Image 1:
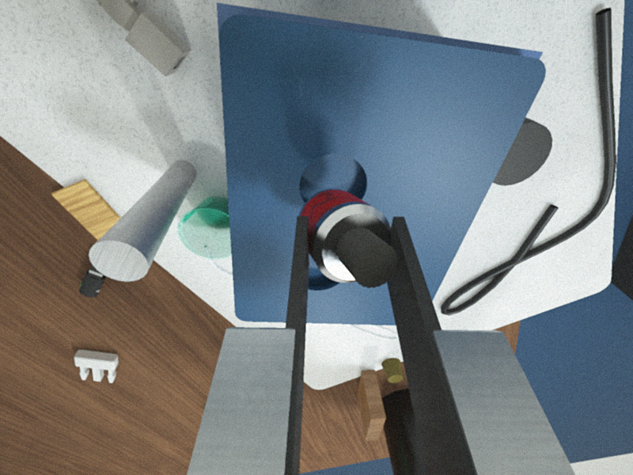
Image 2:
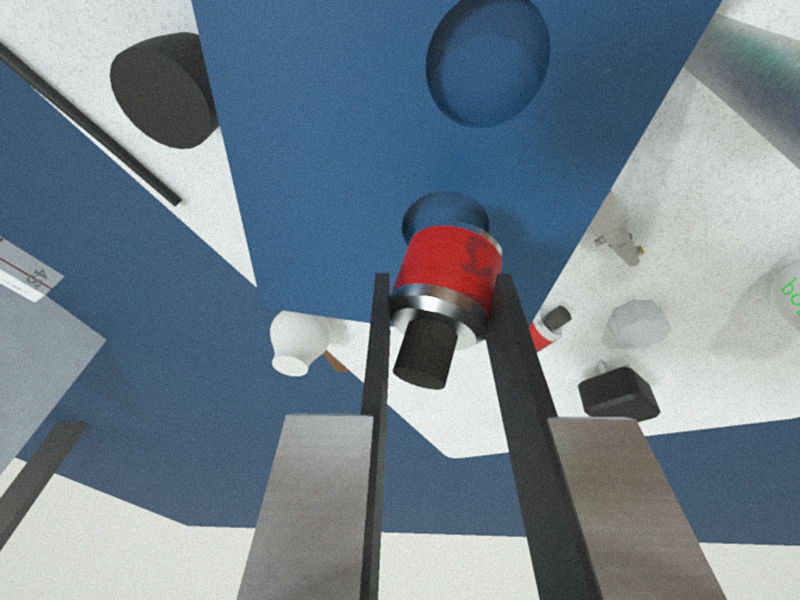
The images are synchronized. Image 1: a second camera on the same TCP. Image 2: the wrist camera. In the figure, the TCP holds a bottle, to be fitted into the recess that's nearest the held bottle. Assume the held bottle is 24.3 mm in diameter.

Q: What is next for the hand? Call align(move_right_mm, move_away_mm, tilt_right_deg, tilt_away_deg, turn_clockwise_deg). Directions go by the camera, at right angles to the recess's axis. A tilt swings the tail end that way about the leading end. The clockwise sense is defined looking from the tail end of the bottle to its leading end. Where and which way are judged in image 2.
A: align(-3.5, 5.6, 14, -14, 0)
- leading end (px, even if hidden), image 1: (329,221)
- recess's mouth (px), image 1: (333,186)
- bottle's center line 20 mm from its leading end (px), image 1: (349,241)
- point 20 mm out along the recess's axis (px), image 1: (339,214)
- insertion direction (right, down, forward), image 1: [-0.06, -0.59, 0.81]
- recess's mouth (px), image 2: (444,229)
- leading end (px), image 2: (457,246)
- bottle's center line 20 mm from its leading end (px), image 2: (438,311)
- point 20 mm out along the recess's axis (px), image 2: (444,274)
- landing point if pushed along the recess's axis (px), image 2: (457,213)
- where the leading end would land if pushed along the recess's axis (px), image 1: (325,200)
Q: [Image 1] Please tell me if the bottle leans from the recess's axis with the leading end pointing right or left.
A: left
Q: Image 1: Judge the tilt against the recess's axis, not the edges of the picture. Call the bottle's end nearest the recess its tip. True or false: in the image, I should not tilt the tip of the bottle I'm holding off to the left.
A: True
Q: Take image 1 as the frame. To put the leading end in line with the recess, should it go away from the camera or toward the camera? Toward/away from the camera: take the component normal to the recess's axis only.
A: toward
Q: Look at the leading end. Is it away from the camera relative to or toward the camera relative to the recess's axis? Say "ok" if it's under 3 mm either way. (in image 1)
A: away
